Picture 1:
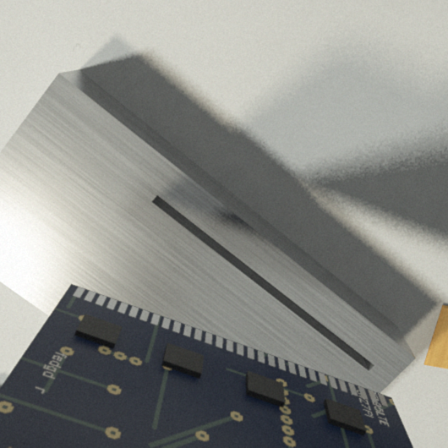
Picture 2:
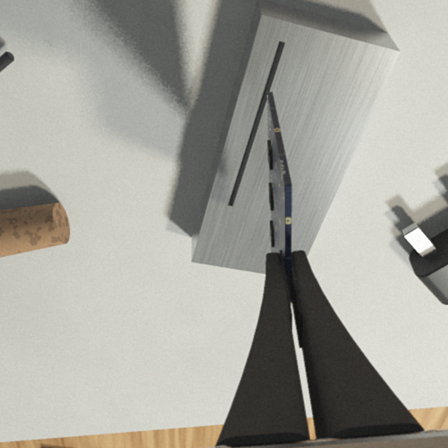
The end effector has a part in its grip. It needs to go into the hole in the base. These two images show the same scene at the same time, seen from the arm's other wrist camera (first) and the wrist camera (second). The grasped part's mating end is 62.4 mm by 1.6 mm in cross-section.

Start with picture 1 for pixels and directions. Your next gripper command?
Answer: Twist the part 18° clockwise, as seen from its rear end. Move the part 0.0072 m right and 0.0009 m to the near side. Then guide it straight in.
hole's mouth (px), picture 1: x=267, y=286
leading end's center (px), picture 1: x=234, y=345
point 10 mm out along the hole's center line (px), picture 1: x=270, y=307
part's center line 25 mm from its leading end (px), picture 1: x=233, y=437
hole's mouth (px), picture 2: x=253, y=132
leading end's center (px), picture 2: x=271, y=185
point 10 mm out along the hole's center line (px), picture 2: x=255, y=147
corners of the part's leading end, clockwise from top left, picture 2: x=266, y=95, x=272, y=95, x=275, y=256, x=271, y=257
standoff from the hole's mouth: 0.0226 m
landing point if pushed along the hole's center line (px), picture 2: x=265, y=147
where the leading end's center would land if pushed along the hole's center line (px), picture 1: x=234, y=292

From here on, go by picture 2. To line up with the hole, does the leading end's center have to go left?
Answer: yes

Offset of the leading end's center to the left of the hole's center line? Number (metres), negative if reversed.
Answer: -0.0033
